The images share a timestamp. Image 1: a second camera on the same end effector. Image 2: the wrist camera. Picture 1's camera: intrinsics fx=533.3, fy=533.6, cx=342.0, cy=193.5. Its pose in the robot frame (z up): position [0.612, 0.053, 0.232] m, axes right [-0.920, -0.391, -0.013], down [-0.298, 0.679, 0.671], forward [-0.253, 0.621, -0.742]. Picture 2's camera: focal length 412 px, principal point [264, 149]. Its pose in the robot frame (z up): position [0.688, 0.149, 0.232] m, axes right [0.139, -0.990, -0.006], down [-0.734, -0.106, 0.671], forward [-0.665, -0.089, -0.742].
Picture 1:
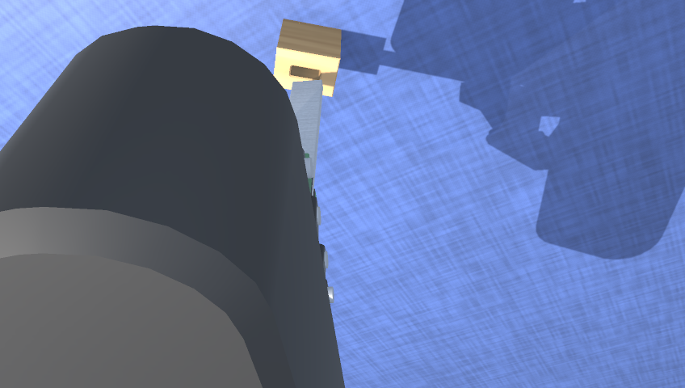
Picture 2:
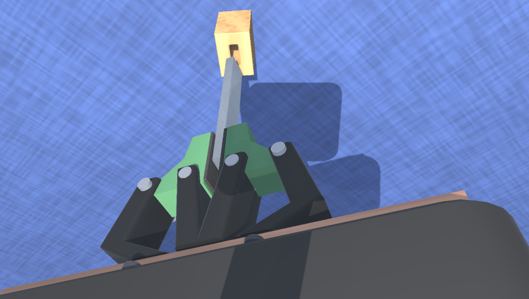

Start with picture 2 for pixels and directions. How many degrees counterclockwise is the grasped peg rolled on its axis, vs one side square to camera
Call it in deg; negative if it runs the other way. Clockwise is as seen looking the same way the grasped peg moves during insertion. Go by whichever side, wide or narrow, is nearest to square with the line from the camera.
28.3
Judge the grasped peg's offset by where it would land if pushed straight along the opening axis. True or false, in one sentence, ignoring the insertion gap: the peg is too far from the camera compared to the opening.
True, it is too far from the camera.
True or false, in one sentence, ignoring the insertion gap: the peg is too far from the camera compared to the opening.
True, it is too far from the camera.
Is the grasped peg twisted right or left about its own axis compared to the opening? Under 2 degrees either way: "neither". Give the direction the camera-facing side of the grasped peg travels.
left
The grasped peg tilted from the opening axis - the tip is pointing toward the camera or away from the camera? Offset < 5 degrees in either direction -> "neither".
neither
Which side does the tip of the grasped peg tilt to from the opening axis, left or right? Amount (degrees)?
left, 0.3 degrees
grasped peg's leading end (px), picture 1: [307, 85]
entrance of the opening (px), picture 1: [305, 73]
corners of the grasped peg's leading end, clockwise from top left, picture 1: [292, 81], [322, 79], [323, 89], [293, 91]
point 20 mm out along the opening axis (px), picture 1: [301, 103]
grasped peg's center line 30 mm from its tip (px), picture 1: [301, 134]
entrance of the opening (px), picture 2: [234, 55]
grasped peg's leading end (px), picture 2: [234, 67]
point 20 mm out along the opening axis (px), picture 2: [232, 78]
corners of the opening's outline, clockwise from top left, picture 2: [228, 45], [237, 44], [240, 65], [231, 65]
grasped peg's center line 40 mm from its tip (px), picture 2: [228, 119]
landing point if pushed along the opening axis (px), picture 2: [235, 58]
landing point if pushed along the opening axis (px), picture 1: [309, 74]
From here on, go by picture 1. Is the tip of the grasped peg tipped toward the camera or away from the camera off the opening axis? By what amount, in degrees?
away, 0.4 degrees
